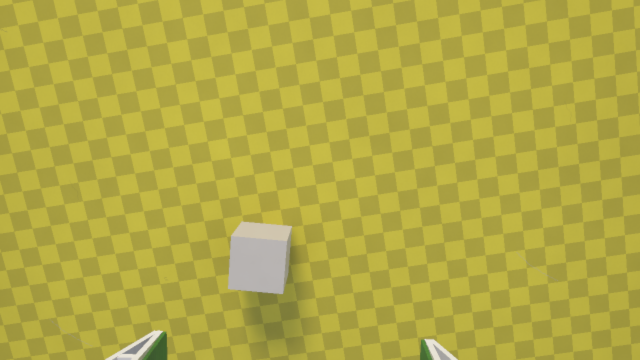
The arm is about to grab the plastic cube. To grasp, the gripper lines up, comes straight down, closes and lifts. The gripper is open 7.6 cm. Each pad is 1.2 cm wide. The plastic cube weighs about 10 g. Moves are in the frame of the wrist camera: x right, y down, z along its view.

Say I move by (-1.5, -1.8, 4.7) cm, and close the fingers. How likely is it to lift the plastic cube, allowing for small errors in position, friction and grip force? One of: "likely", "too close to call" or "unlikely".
too close to call

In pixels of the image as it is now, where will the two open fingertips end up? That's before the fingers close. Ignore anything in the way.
(167, 261) and (355, 267)

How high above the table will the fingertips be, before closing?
2.4 cm
